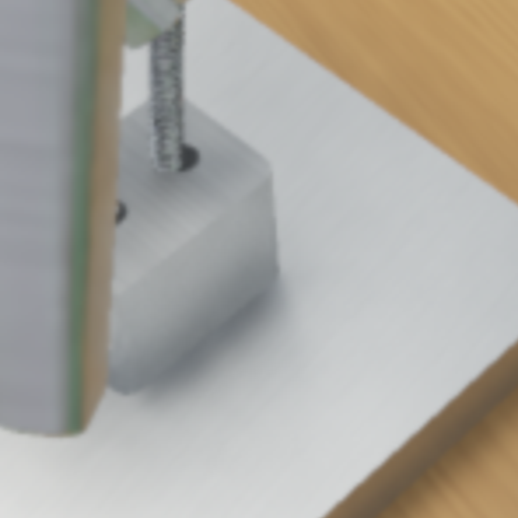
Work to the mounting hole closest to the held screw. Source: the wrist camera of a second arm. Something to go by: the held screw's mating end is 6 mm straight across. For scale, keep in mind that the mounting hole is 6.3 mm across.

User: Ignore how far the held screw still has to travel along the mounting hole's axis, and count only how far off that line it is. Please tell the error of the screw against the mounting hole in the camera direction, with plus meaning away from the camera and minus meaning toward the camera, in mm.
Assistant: -1.8 mm
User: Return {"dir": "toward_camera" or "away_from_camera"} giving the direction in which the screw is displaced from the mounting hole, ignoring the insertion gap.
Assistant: {"dir": "toward_camera"}
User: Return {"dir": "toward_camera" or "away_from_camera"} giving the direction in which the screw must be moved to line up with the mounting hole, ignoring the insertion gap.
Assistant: {"dir": "away_from_camera"}
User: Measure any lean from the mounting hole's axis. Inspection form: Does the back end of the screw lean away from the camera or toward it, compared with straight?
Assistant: The back end leans 6° away from the camera.
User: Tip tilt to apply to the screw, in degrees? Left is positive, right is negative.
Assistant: -6°
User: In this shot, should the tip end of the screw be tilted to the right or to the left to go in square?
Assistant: It should be tilted to the right.
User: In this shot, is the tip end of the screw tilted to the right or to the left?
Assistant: It's tilted to the left.
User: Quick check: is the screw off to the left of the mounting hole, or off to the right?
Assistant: It's off to the left.
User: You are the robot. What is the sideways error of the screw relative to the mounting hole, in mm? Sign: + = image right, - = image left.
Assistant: -2.7 mm
